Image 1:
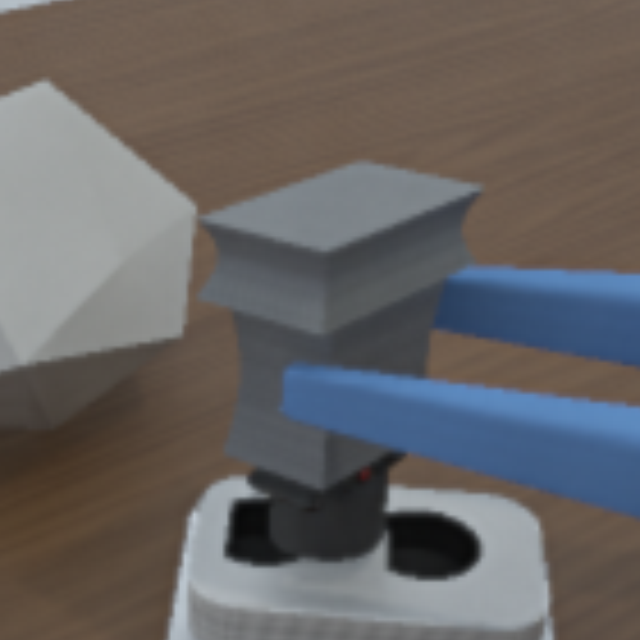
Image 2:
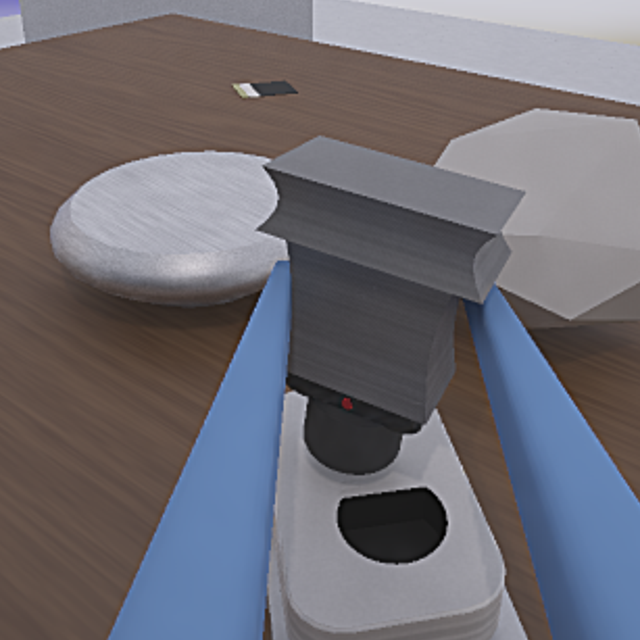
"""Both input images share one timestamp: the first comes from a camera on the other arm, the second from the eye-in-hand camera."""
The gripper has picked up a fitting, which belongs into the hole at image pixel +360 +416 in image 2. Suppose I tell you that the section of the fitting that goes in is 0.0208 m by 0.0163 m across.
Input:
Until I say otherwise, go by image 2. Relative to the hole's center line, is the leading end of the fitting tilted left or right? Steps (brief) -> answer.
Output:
Leading end at (350, 441)
50 mm back along its center line: (389, 227)
If it were straight, that would be at (356, 231)
The difference has a component of 32.2 px right
At about 5.34 px/mm, that's 32.2 / 5.34 = 6.0 mm
Its top leans asin(6.0 / 50) = 7° that way, so its leading end points left
Final answer: left

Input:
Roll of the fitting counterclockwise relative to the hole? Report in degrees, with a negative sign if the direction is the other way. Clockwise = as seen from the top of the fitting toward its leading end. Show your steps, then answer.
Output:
Across its leading end, its midline runs from (309, 424) to (394, 459)
Matched to the hole, that would run from (305, 442) to (395, 440)
So it's rolled about 35° clockwise
Final answer: -35

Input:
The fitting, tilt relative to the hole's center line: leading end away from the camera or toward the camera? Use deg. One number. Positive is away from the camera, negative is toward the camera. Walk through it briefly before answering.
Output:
If it were straight, the fitting would be seen about 48° from end-on
It's seen about 51° from end-on
Its top leans 51 - 48 = 3° away from the camera, so its leading end points toward the camera
Final answer: -3

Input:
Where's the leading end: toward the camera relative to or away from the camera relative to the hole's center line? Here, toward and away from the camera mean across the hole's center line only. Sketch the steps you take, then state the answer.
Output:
Image 2: leading end at (350, 441), hole at (360, 416)
Image 1: leading end at (325, 534), hole at (261, 530)
Let g be the gap along the axis, d the offset away from image 2's camera, and s the offset to the right in image 2
s ≈ -2.0 mm
In image 2 it looks -5.1 mm out along the axis: 0.76 g + 0.65 d = -5.1
In image 1 it looks 11.3 mm across the axis (right is positive): -0.97 d + 0.26 s = 11.3
Solving: g = 3.7 mm, d = -12.2 mm
Final answer: toward

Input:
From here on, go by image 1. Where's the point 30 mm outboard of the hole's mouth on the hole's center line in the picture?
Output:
(270, 388)

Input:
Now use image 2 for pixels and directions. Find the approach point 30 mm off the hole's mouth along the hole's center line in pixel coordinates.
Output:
(364, 304)

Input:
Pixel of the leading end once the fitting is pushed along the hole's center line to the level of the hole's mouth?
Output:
(350, 455)

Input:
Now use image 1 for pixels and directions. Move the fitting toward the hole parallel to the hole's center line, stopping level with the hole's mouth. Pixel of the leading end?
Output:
(323, 551)

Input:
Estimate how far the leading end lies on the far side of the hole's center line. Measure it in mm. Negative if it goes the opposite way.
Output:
-4.8

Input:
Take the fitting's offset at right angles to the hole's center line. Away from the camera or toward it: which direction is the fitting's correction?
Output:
Away from the camera.

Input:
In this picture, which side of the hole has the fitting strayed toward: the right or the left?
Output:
It has strayed toward the right.

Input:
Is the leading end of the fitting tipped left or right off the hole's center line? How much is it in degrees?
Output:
right, 2 deg

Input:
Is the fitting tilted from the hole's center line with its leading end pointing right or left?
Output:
right
